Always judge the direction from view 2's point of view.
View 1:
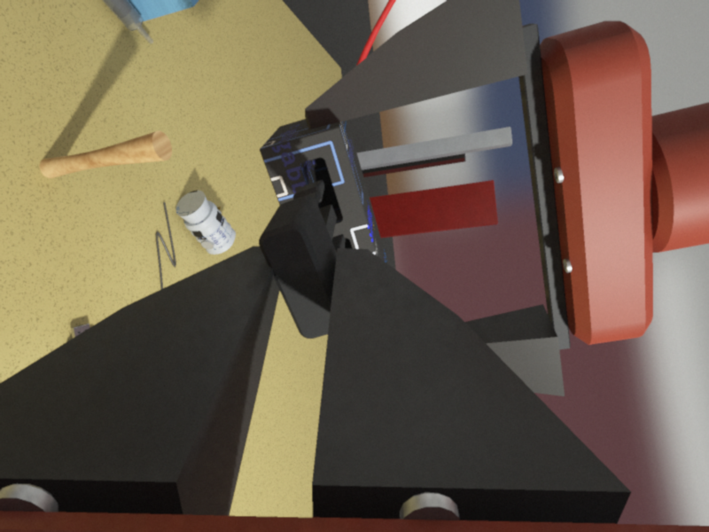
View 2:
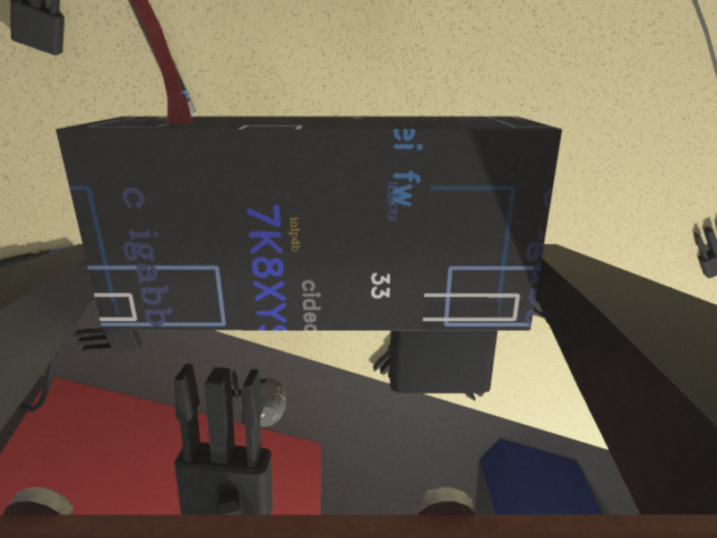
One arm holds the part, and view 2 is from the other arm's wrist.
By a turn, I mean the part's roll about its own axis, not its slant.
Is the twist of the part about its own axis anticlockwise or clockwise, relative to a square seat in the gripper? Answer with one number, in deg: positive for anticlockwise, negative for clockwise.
-21

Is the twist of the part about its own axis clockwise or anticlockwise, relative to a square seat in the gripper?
Clockwise
